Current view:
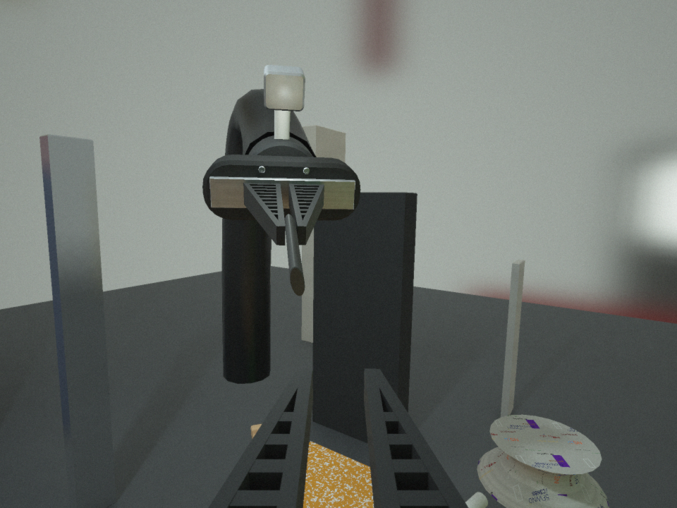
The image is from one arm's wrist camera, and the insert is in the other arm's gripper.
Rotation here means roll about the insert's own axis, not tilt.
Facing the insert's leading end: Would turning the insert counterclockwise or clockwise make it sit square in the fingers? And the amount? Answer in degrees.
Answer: 11 degrees clockwise
